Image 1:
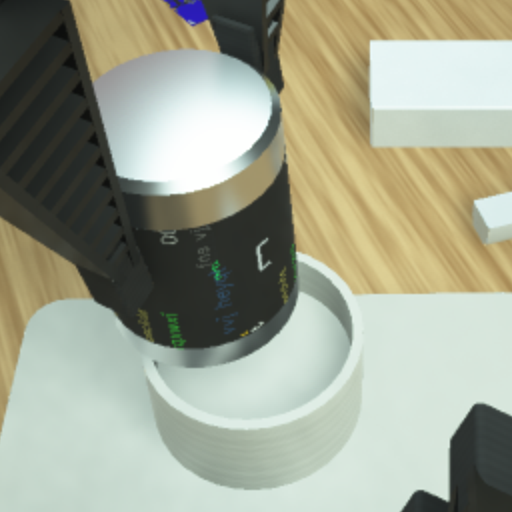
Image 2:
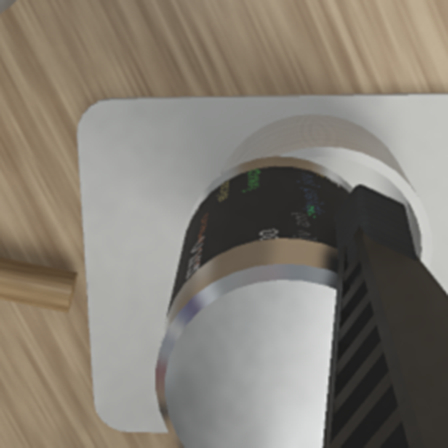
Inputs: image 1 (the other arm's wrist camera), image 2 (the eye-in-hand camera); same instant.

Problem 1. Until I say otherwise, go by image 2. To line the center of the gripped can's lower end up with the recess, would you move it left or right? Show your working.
Leading end at [279, 243], recess at [321, 250]
Gap along the axis ≈ 7.5 mm
Pushed straight in, it lands at [278, 230]
Its miss has a component of 39.0 px left
Scale that way ≈ 3.87 px/mm
Offset = 39.0 / 3.87 = 10.1 mm
Answer: Right
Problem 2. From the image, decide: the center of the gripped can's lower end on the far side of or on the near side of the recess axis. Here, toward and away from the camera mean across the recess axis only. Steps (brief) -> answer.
Image 2: leading end at [279, 243], recess at [321, 250]
Image 1: leading end at [207, 295], recess at [251, 330]
Let g be the gap along the axis, d the offset away from image 2's camera, and s the offset to the right in image 2
s ≈ -10.1 mm
In image 2 it looks -3.8 mm out along the axis: 0.45 g + 0.89 d + 0.05 s = -3.8
In image 1 it looks 10.0 mm out along the axis: 0.6 g - 0.8 d + 0.04 s = 10.0
Solving: g = 7.4 mm, d = -7.4 mm
Answer: Near side
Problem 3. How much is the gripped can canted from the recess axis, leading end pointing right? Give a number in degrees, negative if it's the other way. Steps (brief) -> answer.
Leading end at [279, 243]
50 mm back along its center line: [285, 355]
If it were straight, that would be at [295, 360]
The difference has a component of 8.7 px left
At about 5.28 px/mm, that's 8.7 / 5.28 = 1.6 mm
Its back end leans asin(1.6 / 50) = 2° that way, so its leading end points right
Answer: 2
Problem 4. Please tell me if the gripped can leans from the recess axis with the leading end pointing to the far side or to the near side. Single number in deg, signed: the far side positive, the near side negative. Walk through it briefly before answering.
If it were straight, the gripped can would be seen about 26° from end-on
It's seen about 24° from end-on
Its back end leans 26 - 24 = 2° to the near side, so its leading end points to the far side
Answer: 2
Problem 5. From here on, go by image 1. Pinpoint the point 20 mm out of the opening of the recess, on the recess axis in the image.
[247, 281]
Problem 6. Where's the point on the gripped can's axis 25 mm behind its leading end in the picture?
[194, 228]
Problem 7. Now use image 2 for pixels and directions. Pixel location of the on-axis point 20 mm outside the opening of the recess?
[330, 289]
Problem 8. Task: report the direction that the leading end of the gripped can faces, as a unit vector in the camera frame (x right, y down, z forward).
[0.08, -0.21, 0.97]
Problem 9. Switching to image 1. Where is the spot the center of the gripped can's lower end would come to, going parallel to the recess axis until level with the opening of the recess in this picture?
[209, 313]
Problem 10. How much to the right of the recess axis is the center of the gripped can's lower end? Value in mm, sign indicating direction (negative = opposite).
-10.2
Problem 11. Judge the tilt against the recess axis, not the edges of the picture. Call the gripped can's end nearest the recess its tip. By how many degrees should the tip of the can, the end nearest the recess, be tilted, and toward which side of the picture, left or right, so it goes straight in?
2° to the left
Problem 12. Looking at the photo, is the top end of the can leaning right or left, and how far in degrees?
Left, 2°
